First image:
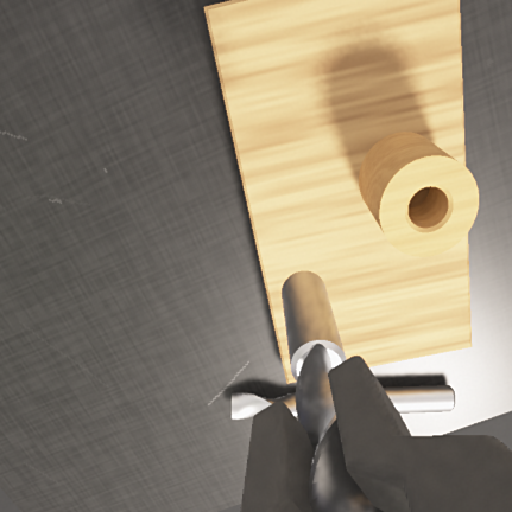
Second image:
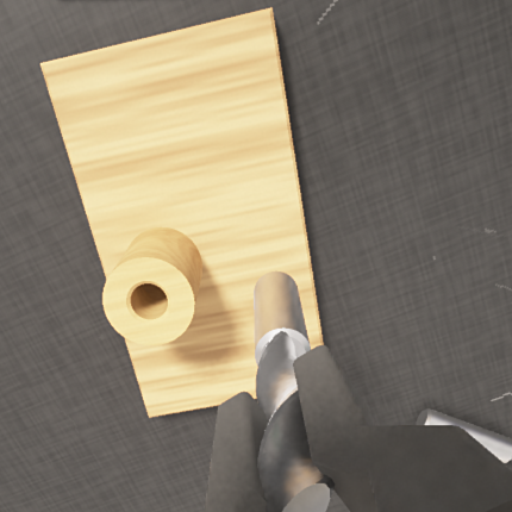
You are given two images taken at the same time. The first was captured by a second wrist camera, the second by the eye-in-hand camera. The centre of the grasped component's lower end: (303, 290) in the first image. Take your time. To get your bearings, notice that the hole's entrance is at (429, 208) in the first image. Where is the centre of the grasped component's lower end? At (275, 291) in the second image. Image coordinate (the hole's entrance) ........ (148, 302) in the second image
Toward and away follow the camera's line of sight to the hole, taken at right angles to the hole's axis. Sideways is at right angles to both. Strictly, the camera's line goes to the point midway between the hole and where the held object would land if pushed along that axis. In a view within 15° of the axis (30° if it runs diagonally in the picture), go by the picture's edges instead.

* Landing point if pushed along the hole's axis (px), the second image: (272, 261)
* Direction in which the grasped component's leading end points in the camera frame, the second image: [0.02, -0.48, 0.88]
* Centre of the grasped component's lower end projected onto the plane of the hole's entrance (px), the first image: (295, 254)
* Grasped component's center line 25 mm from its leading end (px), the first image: (312, 334)
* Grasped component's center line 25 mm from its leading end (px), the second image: (280, 328)

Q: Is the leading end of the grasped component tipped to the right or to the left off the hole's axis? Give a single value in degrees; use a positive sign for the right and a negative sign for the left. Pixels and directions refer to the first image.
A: 0
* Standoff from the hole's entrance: 27.1 mm
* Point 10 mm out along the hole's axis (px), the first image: (438, 218)
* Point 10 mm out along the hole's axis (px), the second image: (143, 314)
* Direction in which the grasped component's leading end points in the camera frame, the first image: [-0.04, -0.55, 0.84]

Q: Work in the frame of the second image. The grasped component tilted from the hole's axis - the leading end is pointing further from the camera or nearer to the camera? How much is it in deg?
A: 0 deg

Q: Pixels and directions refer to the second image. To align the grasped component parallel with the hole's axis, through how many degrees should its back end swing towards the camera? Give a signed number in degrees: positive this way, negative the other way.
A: 0
